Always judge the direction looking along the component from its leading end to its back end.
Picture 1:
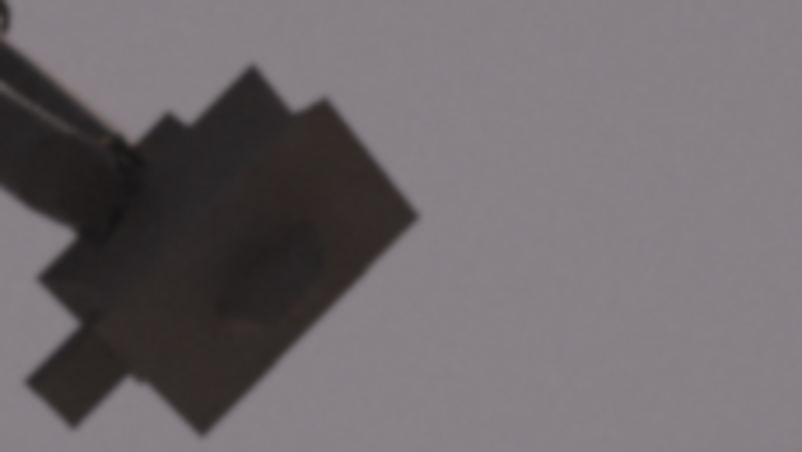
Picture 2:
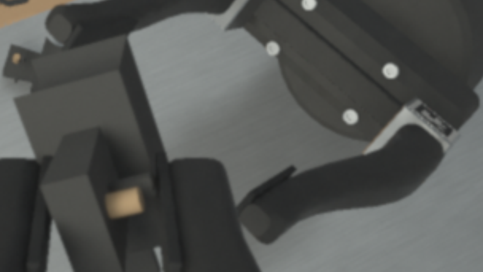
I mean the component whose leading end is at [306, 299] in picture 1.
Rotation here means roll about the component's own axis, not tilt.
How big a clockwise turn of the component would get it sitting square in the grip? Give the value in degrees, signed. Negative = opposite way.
-18
